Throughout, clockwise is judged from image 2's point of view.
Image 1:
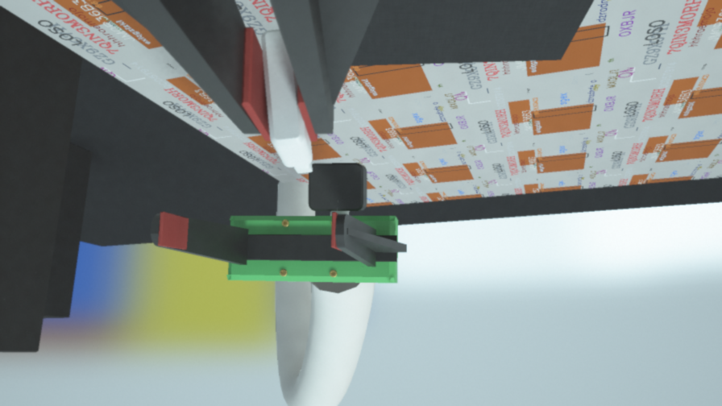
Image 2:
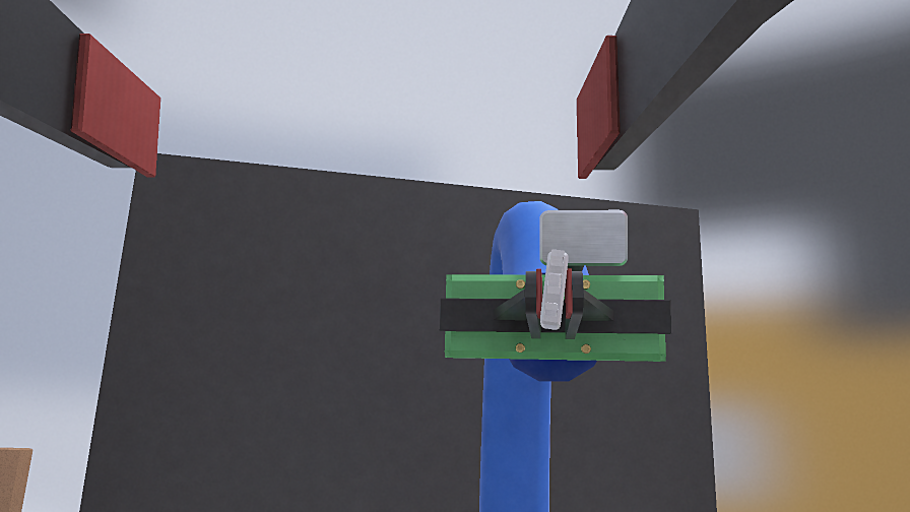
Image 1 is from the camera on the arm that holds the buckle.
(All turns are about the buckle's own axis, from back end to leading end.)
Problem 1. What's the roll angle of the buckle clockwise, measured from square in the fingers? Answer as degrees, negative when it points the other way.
7
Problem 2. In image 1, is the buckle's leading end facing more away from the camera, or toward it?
away
